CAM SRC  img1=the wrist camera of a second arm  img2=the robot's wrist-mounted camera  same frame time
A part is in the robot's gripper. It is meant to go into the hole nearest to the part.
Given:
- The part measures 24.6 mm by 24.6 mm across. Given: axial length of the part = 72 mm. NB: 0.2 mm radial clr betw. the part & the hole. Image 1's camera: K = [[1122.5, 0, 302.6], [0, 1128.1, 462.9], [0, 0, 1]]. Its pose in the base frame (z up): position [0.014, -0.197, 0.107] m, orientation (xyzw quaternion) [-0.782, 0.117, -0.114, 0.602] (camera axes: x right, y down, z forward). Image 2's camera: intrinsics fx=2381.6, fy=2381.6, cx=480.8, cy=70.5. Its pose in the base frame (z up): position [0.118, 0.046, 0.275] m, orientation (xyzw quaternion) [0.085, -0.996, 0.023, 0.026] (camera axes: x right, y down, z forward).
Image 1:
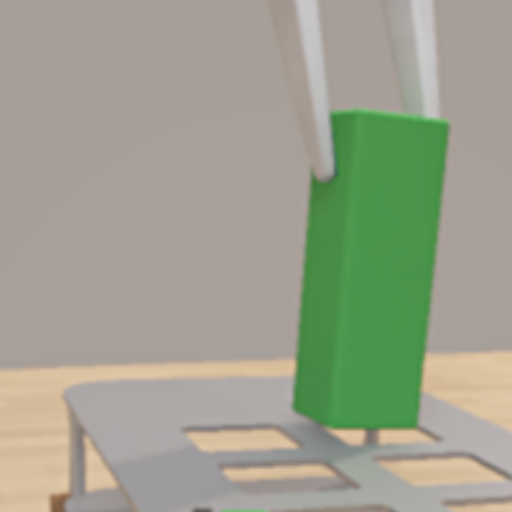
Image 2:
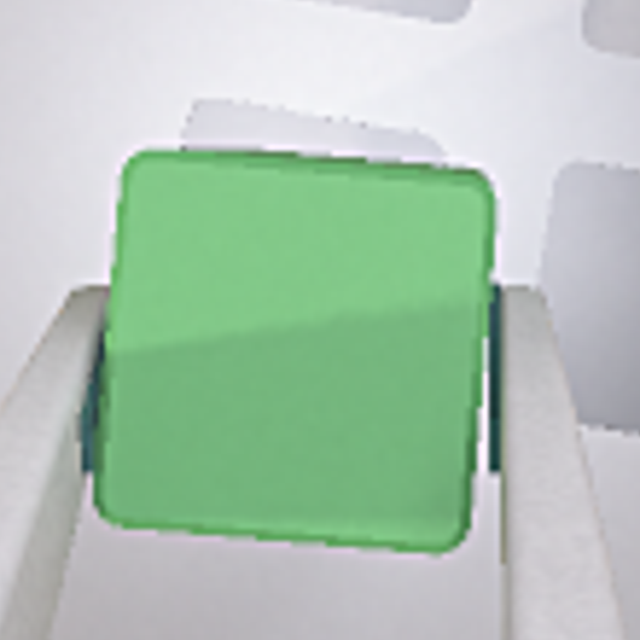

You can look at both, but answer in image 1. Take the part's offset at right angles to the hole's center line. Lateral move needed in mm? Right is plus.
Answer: 6.7 mm
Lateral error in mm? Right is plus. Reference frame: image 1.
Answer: -6.7 mm
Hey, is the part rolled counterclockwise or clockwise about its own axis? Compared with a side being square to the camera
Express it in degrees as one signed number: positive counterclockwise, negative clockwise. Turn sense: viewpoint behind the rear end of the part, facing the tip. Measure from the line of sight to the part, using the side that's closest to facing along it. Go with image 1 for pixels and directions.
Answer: 27
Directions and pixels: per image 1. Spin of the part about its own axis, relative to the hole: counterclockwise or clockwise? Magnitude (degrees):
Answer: 5° counterclockwise
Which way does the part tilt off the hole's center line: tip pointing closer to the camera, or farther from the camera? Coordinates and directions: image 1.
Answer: Closer
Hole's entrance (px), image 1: [379, 431]
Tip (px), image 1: [353, 420]
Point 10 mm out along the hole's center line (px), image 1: [382, 391]
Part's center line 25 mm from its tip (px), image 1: [362, 319]
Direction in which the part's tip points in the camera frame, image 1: [-0.08, 0.97, 0.22]
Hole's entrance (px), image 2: [297, 244]
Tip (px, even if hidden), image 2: [354, 287]
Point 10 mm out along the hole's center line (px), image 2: [295, 248]
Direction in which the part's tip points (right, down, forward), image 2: [0.00, 0.03, 1.00]
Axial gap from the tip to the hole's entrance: 2.3 mm
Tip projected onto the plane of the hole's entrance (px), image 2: [354, 286]
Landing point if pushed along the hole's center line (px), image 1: [353, 429]
